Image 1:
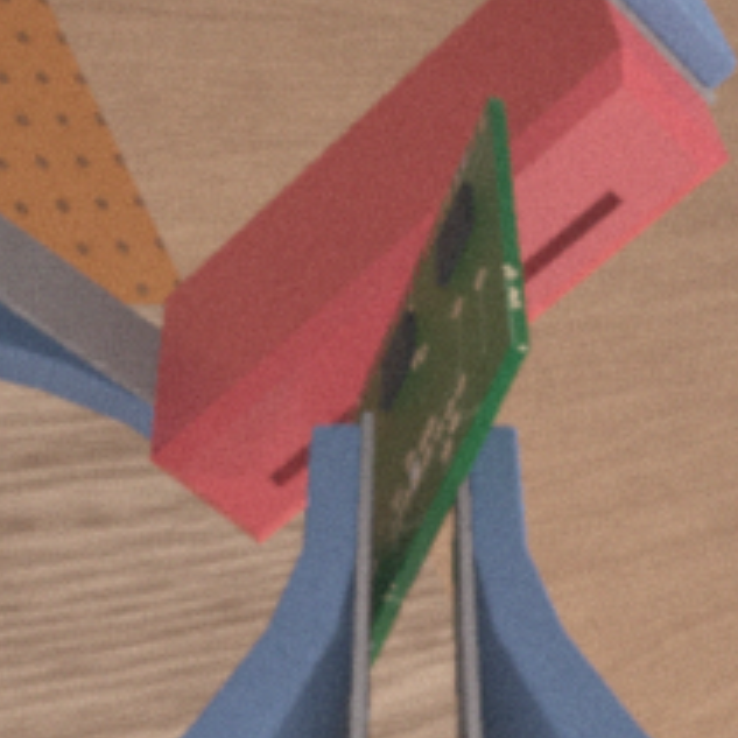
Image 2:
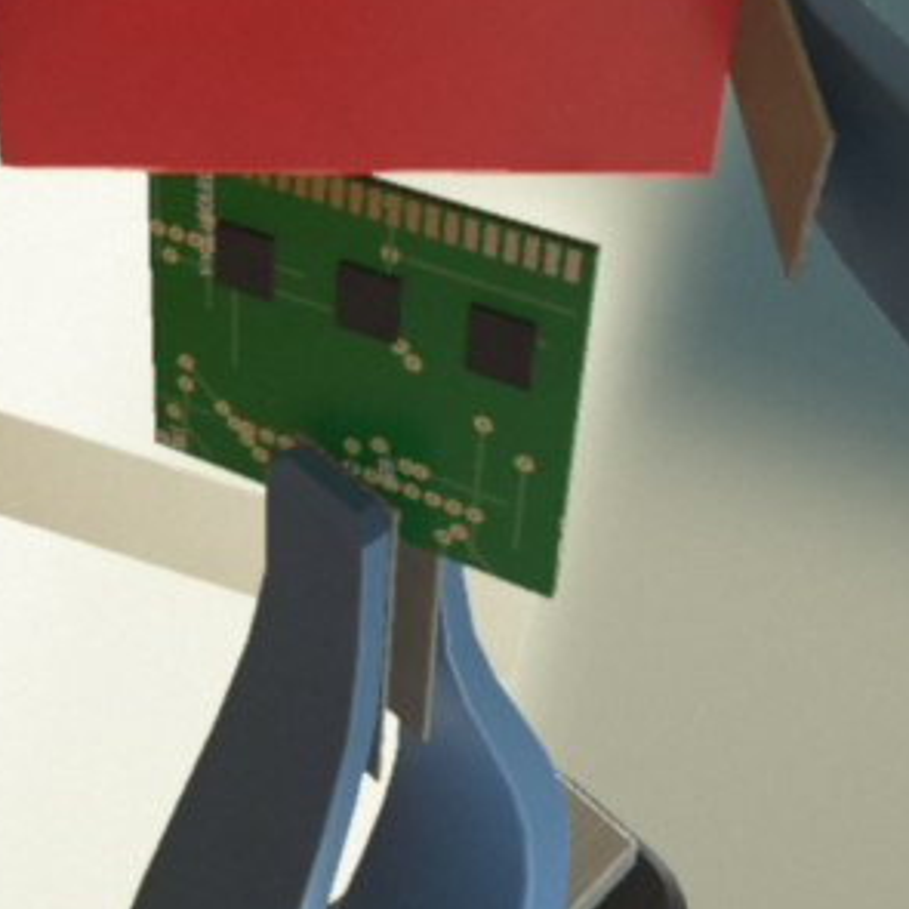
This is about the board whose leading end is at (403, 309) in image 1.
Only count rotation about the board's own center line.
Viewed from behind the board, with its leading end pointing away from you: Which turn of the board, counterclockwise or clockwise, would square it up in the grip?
counterclockwise
